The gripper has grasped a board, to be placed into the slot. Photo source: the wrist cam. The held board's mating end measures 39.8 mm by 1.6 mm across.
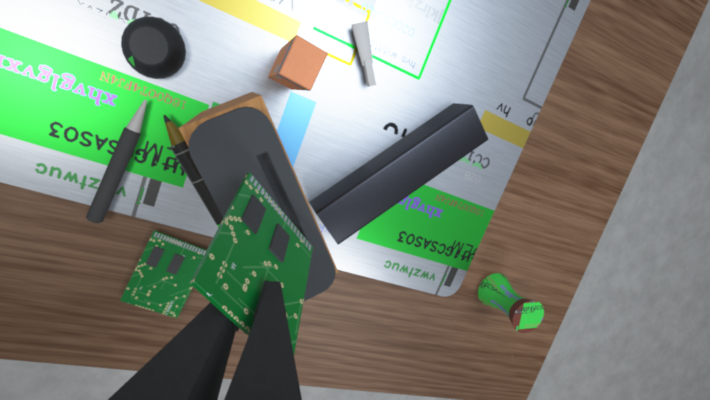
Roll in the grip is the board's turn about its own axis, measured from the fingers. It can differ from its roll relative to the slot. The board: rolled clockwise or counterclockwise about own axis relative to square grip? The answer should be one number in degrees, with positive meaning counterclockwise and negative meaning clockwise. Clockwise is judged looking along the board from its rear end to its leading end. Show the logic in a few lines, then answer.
Across its leading end, its midline runs from (248, 173) to (311, 247)
Square in the fingers, that would run from (276, 166) to (286, 252)
So it's rolled about 32° counterclockwise
So: 32
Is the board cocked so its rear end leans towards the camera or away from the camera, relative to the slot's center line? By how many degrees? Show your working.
Leading end at (281, 212)
50 mm back along its center line: (250, 312)
If it were straight, that would be at (300, 266)
The difference has a component of 30.7 px away from the camera
At about 3.28 px/mm, that's 30.7 / 3.28 = 9.4 mm
Its rear end leans asin(9.4 / 50) = 11° that way, so its leading end points towards the camera
So: away, 11°
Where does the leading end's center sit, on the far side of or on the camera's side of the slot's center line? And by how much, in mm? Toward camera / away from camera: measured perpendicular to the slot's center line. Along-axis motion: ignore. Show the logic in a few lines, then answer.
Leading end at (281, 212), slot at (283, 201)
Gap along the axis ≈ 11.5 mm
Pushed straight in, it lands at (278, 204)
Its miss has a component of 0.9 px away from the camera
Scale that way ≈ 2.35 px/mm
Offset = 0.9 / 2.35 = 0.4 mm
So: far side, 0.4 mm
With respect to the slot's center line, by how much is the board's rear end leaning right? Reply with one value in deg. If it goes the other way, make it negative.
-20
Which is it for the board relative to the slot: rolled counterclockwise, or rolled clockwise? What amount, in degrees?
counterclockwise, 13°
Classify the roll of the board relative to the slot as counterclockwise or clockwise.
counterclockwise
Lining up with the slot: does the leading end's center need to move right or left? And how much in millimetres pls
right, 2.2 mm
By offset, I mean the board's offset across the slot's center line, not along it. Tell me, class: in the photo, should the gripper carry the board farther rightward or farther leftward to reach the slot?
It should carry it farther rightward.
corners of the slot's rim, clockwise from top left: (258, 156), (266, 153), (307, 242), (299, 245)
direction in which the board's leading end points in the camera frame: [0.02, -0.53, 0.85]
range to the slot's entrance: 16.7 cm
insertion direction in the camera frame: [-0.28, -0.27, 0.92]
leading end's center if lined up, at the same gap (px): (286, 209)
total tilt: 23°
